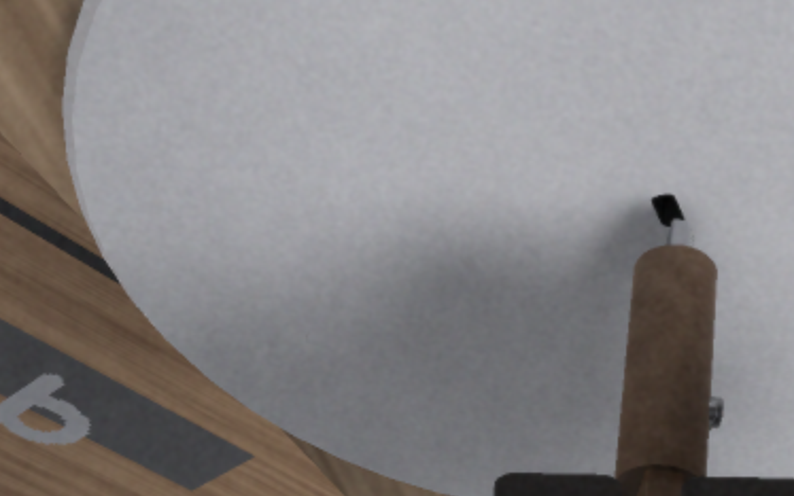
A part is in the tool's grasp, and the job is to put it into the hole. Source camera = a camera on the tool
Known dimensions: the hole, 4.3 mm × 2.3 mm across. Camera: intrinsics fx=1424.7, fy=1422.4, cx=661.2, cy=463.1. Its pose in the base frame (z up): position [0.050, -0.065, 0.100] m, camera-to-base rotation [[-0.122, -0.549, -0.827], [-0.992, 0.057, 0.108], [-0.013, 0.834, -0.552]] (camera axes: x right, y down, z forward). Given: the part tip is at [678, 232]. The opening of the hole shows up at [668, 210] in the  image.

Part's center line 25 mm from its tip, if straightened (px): [676, 455]
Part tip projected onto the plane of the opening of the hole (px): [678, 214]

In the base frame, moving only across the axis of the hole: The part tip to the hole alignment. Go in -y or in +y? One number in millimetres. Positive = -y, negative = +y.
-0.9

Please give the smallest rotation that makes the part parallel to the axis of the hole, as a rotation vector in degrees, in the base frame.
[3, 4, 0]

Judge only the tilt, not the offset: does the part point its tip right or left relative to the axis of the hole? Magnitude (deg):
Right, 2.9°

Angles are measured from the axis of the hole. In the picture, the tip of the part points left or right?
right
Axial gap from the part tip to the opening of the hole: 2.2 mm

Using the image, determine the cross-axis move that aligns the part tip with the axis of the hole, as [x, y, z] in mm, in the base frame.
[0.6, 0.9, 0.0]
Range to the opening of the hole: 13.5 cm
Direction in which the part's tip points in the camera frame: [0.06, -0.87, 0.49]
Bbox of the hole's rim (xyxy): [649, 192, 686, 227]

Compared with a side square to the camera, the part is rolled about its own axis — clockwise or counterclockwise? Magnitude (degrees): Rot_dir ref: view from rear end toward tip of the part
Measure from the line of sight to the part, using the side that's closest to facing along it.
Clockwise, 7.8°

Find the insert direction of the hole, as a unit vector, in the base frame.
[0.00, 0.00, -1.00]

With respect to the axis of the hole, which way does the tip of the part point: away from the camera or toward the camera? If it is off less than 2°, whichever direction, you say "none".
Toward

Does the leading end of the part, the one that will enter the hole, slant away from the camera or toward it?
toward

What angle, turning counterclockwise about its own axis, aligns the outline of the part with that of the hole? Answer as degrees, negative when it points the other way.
27.9

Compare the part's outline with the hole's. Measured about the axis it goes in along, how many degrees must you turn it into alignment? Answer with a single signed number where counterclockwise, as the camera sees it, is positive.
+27.9 degrees
